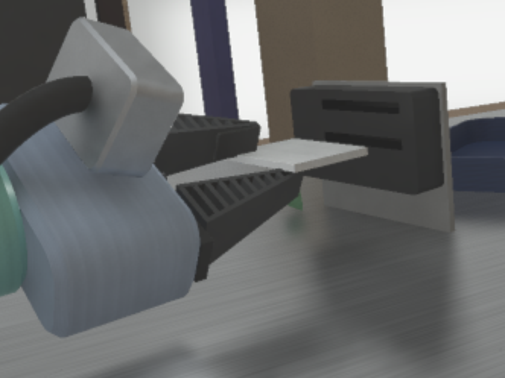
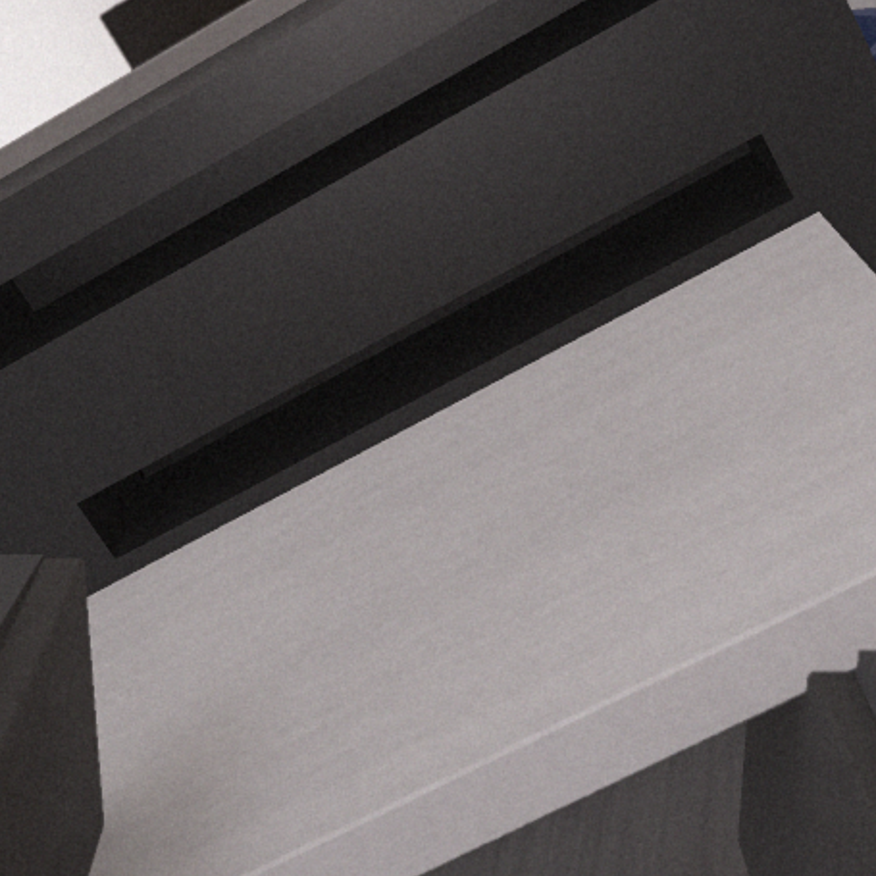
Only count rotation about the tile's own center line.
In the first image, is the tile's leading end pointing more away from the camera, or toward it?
Away

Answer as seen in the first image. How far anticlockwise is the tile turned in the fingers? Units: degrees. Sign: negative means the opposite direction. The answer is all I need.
29.5
